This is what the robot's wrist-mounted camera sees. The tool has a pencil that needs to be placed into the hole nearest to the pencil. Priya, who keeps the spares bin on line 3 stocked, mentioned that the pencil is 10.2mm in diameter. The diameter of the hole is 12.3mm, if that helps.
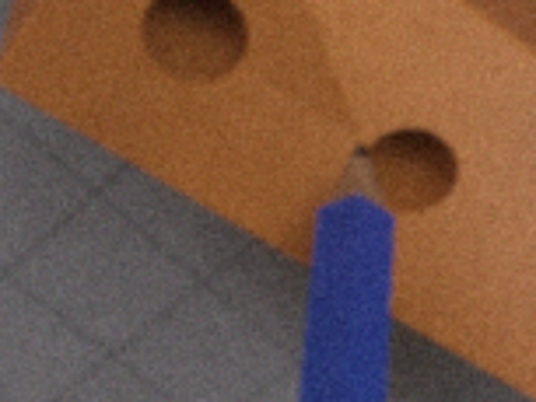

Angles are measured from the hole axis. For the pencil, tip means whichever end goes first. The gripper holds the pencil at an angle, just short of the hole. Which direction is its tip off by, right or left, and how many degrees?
Right, 2 degrees
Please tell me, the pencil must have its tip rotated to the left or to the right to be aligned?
To the left.
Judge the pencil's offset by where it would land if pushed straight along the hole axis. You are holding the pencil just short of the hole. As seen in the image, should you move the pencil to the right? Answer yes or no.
Yes
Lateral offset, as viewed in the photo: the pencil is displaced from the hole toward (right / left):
Left
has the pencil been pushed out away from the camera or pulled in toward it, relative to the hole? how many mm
pulled in toward the camera, 4.7 mm
